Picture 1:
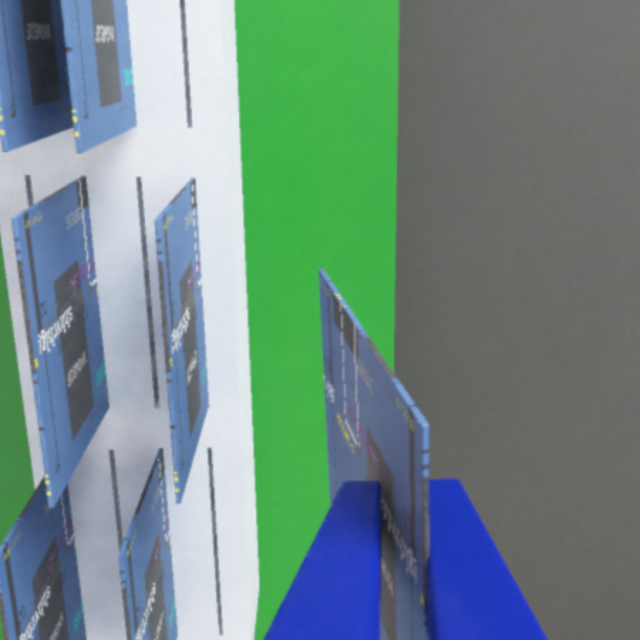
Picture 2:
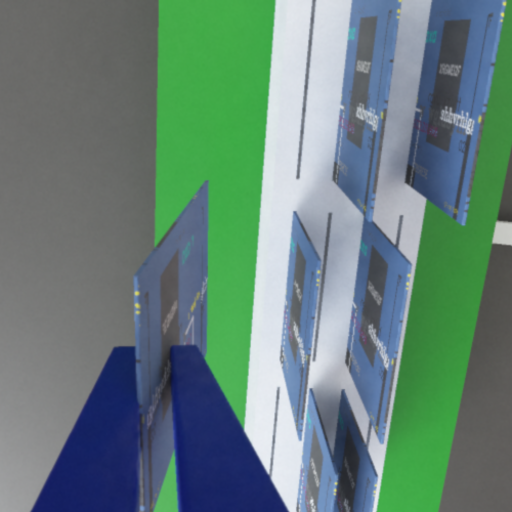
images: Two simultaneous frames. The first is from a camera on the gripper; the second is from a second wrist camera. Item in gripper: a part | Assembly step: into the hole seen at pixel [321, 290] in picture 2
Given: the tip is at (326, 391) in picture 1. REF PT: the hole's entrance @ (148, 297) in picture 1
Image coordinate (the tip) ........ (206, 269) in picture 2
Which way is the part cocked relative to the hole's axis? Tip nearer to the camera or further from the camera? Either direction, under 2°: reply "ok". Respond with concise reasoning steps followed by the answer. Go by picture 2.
Tip at (206, 269)
50 mm back along its center line: (175, 336)
If it were straight, that would be at (206, 339)
The difference has a component of 9.4 px nearer to the camera
At about 3.98 px/mm, that's 9.4 / 3.98 = 2.4 mm
Its rear end leans asin(2.4 / 50) = 3° that way, so its tip points further from the camera
Answer: further
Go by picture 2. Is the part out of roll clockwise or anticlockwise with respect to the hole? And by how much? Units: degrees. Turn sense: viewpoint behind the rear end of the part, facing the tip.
anticlockwise, 2°
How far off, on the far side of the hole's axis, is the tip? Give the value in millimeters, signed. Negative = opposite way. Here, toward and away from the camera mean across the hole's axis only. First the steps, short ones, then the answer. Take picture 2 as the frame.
Picture 2: tip at (206, 269), hole at (321, 290)
Picture 1: tip at (326, 391), hole at (148, 297)
Let g be the gap along the axis, d the offset away from picture 2's camera, and s the offset to the right in picture 2
s ≈ -33.7 mm
In picture 2 it looks -19.5 mm out along the axis: 0.38 g + 0.91 d + 0.17 s = -19.5
In picture 1 it looks -2.9 mm out along the axis: 0.3 g - 0.59 d + 0.75 s = -2.9
Solving: g = 24.6 mm, d = -25.4 mm
Answer: -25.4
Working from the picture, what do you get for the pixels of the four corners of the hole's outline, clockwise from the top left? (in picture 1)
(136, 181), (141, 181), (159, 404), (154, 404)
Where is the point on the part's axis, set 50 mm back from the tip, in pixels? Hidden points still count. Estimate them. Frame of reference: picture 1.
(373, 493)
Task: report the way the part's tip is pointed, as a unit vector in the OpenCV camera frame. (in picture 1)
[-0.27, -0.36, 0.89]
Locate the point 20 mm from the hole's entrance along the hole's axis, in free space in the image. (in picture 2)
(332, 312)
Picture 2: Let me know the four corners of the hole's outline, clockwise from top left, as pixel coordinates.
(328, 215), (331, 215), (315, 359), (312, 359)
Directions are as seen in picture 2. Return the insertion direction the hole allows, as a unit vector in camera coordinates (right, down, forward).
[0.02, -0.36, 0.93]
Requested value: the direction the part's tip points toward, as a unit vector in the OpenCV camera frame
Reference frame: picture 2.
[0.17, -0.34, 0.92]
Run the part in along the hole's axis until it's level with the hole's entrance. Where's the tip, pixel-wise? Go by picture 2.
(206, 245)
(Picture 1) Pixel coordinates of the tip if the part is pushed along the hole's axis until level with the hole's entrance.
(325, 355)
